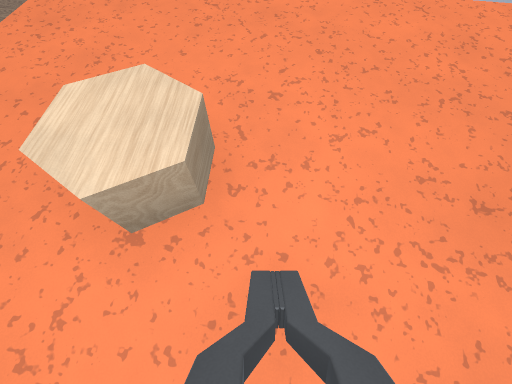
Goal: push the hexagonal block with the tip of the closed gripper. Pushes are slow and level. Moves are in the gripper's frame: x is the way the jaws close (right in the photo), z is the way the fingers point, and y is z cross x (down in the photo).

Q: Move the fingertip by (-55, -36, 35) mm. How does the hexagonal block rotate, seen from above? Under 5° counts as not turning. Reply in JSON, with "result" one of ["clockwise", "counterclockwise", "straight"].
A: {"result": "straight"}

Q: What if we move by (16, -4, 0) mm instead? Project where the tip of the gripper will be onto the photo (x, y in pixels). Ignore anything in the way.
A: (307, 272)

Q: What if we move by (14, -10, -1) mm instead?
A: (305, 263)

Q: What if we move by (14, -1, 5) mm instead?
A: (301, 271)
